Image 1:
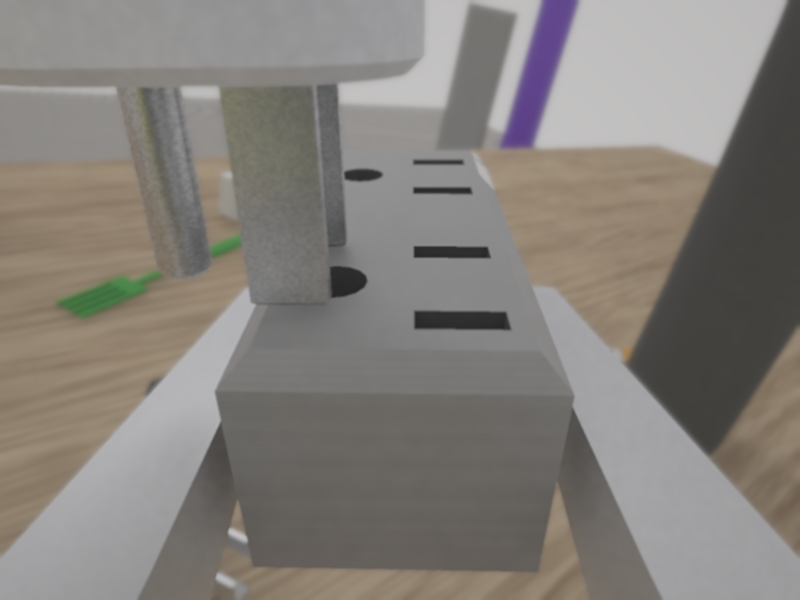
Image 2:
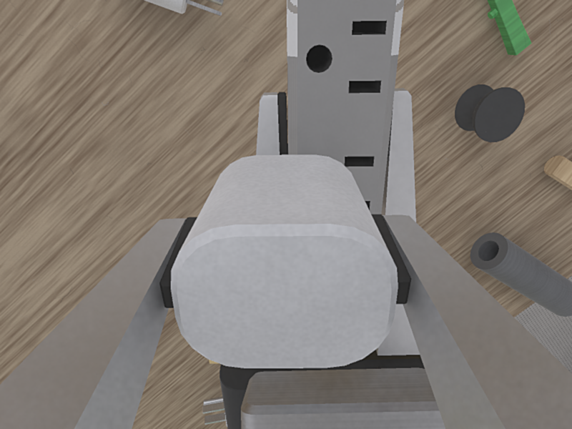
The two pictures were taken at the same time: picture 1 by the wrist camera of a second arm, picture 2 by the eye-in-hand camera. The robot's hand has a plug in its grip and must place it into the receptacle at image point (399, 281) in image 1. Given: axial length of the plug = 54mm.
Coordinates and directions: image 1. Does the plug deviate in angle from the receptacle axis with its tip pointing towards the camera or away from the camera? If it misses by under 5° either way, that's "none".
none

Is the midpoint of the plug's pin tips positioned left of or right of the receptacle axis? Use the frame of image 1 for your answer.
left

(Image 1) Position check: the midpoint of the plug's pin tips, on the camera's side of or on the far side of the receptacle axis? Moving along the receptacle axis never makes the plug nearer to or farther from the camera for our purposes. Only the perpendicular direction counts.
far side

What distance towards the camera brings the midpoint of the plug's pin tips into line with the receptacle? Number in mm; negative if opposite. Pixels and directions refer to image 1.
3.4
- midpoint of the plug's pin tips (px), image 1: (249, 270)
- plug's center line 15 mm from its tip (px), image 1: (224, 97)
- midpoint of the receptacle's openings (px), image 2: (338, 184)
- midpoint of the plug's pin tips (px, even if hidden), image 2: (286, 182)
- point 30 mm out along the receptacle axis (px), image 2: (356, 241)
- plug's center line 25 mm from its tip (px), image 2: (285, 221)
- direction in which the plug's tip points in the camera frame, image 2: [0.01, -0.40, 0.92]
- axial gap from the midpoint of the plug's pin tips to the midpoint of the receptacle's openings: 0.5 mm
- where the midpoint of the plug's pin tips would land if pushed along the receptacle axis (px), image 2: (286, 181)
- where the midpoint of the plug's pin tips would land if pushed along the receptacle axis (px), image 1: (250, 275)

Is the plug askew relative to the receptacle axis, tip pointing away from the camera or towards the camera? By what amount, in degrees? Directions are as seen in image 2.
away, 3.0°

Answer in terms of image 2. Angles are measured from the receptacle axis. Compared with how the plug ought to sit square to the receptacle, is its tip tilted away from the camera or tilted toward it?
Away from the camera

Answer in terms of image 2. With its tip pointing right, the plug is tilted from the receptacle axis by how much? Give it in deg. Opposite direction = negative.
0.0

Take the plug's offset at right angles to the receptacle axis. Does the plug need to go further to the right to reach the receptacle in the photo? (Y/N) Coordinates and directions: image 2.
Y

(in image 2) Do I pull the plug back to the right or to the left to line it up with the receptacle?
right

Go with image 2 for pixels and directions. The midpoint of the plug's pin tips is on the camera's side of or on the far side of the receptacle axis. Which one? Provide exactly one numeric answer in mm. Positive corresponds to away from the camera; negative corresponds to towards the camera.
-3.3

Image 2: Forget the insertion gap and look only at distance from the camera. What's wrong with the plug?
Too close to the camera.
